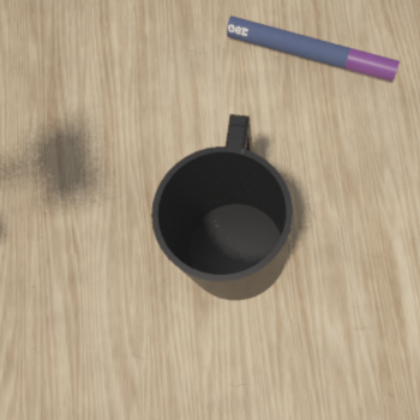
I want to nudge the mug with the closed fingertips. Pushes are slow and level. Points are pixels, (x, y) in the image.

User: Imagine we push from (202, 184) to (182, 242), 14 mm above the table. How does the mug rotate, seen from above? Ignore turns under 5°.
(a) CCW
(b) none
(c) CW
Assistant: a
